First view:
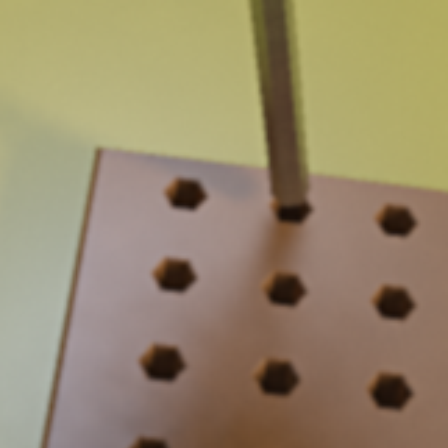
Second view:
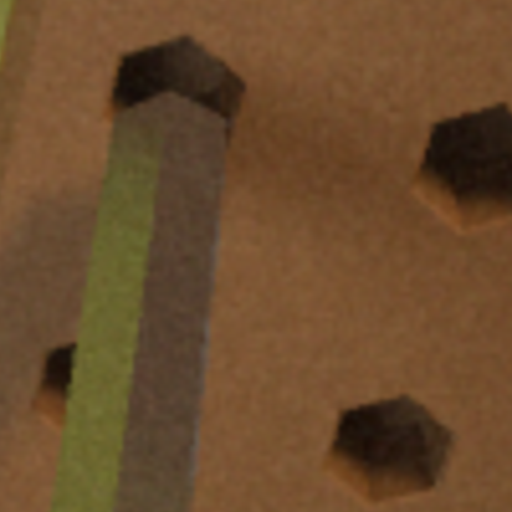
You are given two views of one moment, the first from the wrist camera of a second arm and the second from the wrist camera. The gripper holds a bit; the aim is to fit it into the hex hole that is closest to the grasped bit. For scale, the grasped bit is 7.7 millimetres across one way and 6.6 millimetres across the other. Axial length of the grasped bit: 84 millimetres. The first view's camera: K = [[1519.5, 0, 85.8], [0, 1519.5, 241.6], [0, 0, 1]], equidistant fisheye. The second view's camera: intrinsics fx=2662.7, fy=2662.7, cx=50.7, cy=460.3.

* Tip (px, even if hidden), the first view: (290, 193)
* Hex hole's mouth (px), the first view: (291, 207)
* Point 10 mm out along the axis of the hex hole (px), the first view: (297, 174)
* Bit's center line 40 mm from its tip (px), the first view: (275, 41)
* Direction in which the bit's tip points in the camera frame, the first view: [0.16, 0.63, 0.76]
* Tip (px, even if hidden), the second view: (170, 140)
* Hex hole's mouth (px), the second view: (172, 103)
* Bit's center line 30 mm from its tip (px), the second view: (127, 470)
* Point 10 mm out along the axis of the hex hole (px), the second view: (174, 172)
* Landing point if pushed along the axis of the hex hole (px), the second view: (170, 112)
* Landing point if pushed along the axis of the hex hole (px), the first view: (288, 206)
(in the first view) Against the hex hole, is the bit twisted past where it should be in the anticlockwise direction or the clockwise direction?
anticlockwise
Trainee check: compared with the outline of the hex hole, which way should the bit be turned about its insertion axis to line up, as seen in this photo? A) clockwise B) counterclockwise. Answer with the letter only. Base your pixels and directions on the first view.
A
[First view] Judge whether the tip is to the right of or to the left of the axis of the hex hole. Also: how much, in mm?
Left, 0.6 mm
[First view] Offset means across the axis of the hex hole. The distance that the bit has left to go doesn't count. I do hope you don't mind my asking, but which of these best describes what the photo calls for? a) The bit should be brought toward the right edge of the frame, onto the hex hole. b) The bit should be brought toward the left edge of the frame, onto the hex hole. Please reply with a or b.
a
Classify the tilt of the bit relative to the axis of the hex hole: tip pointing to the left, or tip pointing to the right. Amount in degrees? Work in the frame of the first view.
Right, 10.6 degrees
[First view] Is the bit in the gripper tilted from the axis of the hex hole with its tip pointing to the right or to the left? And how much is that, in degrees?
Right, 10.6 degrees
